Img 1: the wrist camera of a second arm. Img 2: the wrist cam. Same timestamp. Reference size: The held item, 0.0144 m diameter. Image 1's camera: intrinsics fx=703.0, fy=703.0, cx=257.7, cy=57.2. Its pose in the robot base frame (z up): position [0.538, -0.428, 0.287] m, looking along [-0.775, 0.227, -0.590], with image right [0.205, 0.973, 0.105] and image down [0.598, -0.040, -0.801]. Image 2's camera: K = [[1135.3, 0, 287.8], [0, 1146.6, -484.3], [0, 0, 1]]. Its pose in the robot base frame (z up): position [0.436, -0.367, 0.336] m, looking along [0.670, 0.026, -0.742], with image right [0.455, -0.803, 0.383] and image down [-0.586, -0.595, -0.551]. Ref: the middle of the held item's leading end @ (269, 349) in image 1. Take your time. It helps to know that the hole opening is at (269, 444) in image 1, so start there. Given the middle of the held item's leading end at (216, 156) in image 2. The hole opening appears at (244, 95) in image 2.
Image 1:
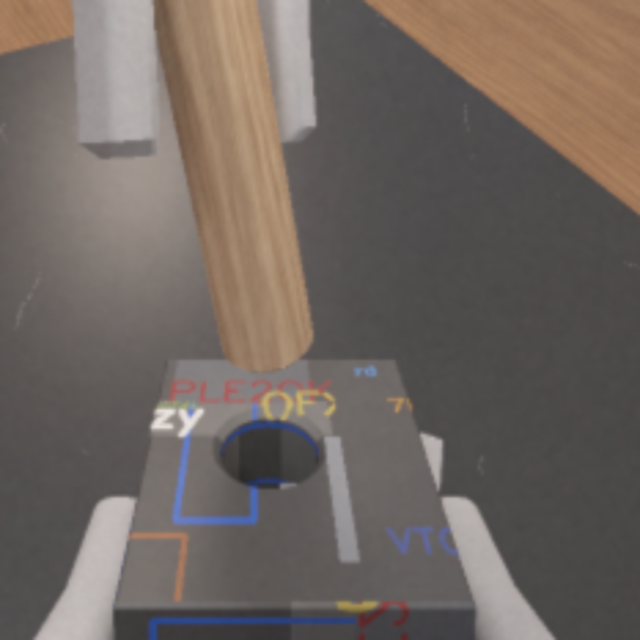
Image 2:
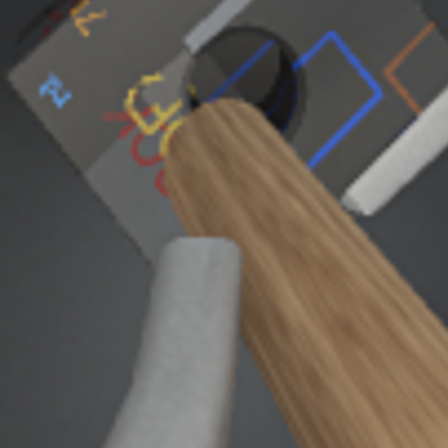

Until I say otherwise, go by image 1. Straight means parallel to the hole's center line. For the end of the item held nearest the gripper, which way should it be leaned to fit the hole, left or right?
right
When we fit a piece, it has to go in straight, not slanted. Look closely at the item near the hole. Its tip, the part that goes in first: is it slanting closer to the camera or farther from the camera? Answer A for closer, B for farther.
B
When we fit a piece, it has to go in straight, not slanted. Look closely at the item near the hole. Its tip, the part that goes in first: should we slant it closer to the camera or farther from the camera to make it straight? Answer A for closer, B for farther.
A
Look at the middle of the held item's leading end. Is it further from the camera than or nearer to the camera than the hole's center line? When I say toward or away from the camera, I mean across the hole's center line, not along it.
further
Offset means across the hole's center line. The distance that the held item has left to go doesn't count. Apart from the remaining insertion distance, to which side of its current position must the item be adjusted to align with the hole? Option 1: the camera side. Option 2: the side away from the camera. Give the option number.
1
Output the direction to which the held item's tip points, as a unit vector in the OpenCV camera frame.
[0.17, 0.95, 0.27]
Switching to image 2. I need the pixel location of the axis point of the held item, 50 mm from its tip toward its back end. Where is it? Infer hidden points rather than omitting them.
(370, 382)
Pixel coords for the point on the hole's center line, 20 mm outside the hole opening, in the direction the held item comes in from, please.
(260, 140)
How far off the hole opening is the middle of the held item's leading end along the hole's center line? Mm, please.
12.1 mm
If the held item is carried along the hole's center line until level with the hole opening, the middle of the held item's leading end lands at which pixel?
(210, 127)
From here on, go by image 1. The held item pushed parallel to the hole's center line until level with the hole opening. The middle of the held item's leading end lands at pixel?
(269, 418)
